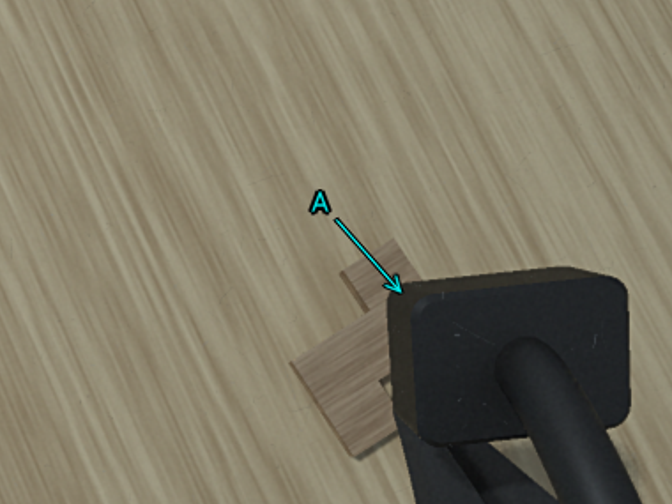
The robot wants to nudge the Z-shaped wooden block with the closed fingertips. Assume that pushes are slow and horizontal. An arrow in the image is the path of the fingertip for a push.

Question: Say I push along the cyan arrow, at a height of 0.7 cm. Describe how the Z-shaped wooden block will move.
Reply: It slides, and turns clockwise by about 25° (seen from above).
